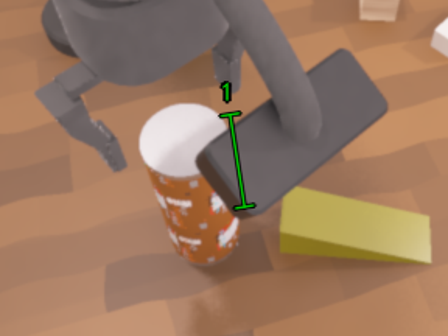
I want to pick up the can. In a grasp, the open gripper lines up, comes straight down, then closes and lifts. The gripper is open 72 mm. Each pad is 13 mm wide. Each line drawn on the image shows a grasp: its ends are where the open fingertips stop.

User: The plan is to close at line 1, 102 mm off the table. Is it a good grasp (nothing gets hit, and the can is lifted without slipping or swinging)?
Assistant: No.
